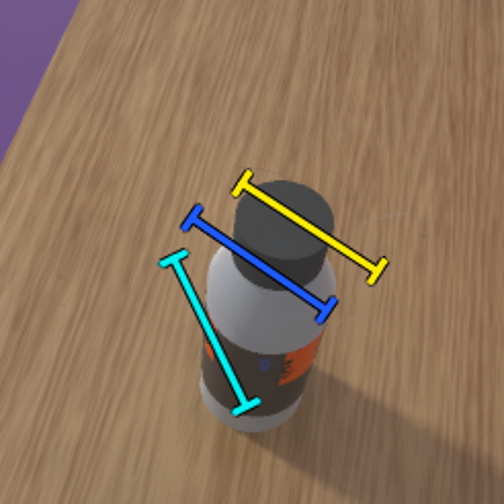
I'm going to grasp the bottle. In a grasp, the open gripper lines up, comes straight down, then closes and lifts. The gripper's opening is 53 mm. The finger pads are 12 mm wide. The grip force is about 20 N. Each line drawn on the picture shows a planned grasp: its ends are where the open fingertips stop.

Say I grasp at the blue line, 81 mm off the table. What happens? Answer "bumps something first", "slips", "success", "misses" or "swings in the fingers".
success
